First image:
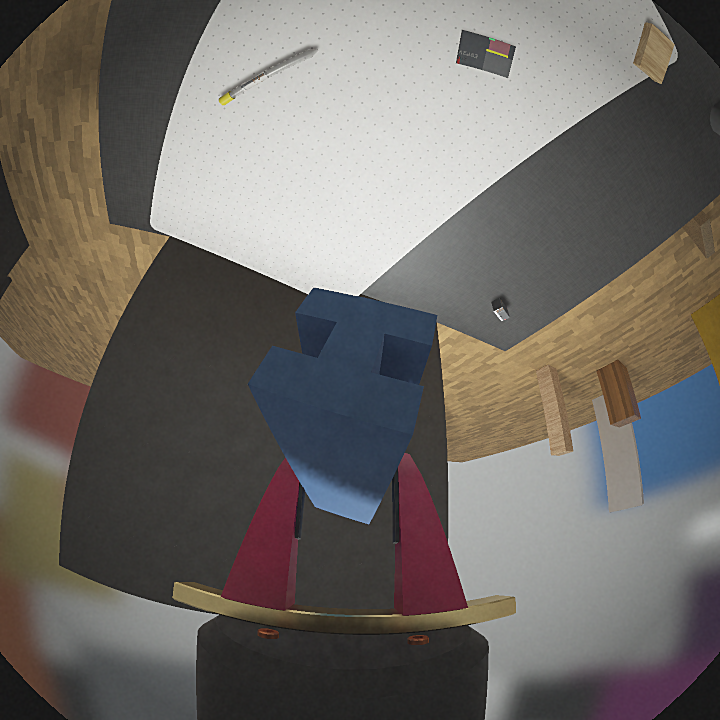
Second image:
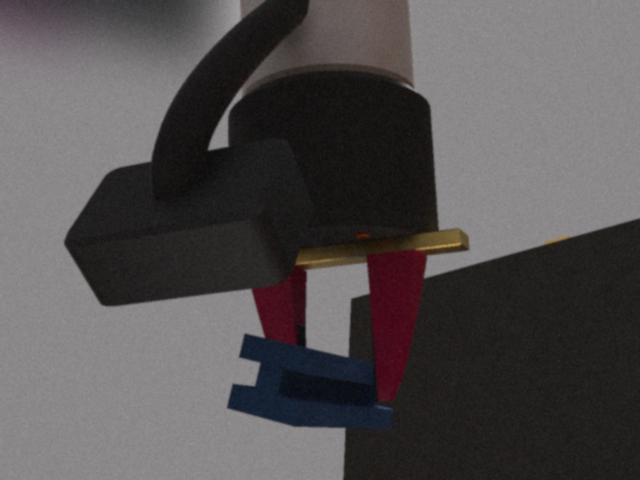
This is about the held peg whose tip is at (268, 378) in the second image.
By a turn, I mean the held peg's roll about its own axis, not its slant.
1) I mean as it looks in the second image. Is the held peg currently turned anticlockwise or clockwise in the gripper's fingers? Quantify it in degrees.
16° clockwise
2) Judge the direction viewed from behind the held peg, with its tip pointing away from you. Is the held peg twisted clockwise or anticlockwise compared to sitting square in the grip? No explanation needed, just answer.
Anticlockwise
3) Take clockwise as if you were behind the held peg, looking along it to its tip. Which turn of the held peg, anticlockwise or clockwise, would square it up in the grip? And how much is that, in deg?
16° clockwise
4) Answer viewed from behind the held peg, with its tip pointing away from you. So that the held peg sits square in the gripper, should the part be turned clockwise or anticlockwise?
Clockwise
